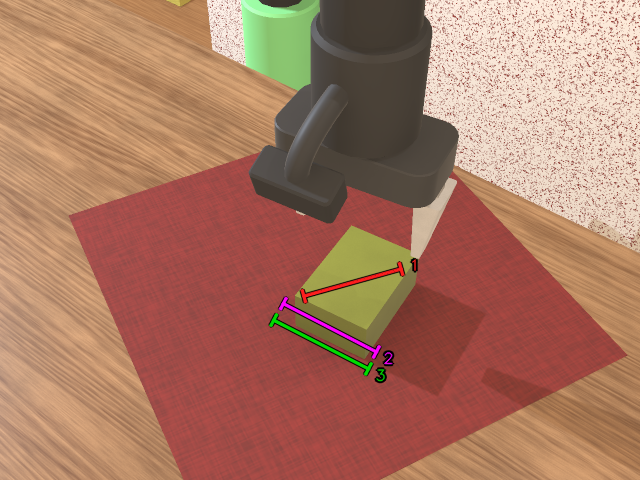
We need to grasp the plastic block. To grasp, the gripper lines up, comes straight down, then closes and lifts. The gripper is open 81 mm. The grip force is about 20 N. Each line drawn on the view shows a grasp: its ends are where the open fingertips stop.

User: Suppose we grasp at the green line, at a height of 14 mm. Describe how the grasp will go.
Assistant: The fingers miss it, and close on air.
